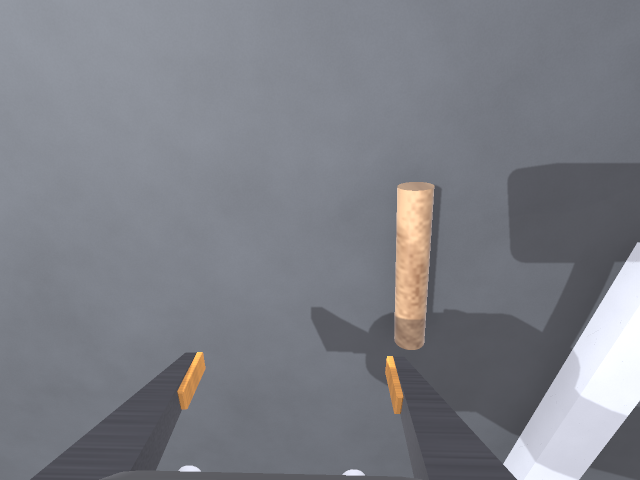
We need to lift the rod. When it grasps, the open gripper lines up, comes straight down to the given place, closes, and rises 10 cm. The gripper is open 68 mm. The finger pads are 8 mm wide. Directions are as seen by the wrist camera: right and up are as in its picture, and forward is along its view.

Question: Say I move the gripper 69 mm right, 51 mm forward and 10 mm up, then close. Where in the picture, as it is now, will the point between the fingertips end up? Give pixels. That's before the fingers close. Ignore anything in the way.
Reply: [433, 306]

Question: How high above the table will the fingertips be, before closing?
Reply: 21 mm

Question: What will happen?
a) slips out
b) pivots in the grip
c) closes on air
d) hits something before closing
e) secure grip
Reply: c

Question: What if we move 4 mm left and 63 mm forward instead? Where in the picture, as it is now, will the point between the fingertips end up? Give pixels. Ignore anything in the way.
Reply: [296, 320]

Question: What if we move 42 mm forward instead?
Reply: [301, 331]

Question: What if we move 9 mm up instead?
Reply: [295, 338]

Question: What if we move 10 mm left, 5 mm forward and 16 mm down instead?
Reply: [269, 397]

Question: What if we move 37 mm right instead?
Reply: [393, 361]

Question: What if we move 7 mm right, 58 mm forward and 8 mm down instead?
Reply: [316, 336]

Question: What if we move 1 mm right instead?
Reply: [298, 361]
